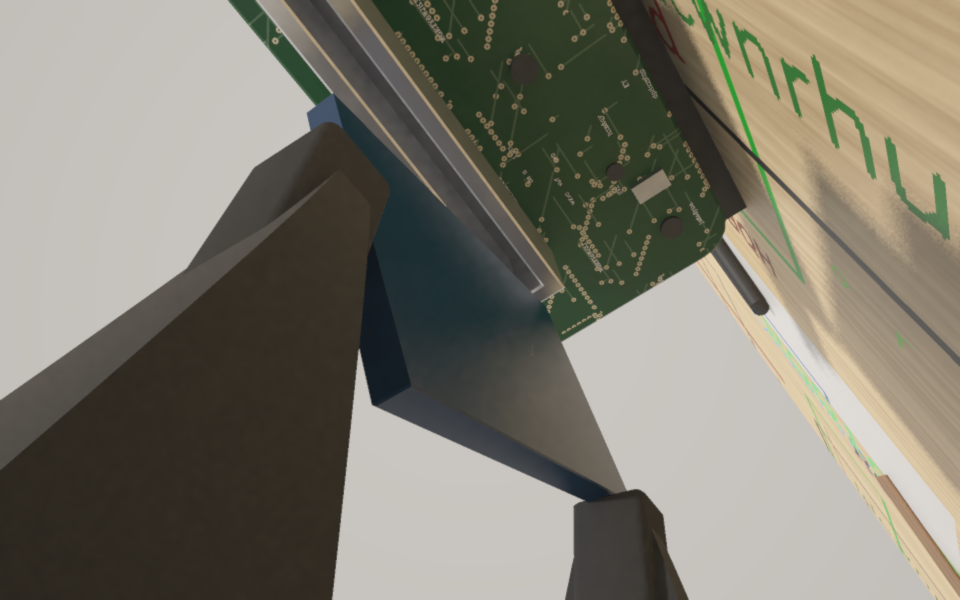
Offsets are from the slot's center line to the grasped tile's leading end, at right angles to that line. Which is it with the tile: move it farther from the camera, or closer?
Move it closer to the camera, 7 mm.
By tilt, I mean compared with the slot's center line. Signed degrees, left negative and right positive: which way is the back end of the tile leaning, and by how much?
+13.1°
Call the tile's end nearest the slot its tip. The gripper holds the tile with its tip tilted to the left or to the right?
The tip is tilted to the left.
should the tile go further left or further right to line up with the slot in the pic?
further left
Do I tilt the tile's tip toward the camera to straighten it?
No.
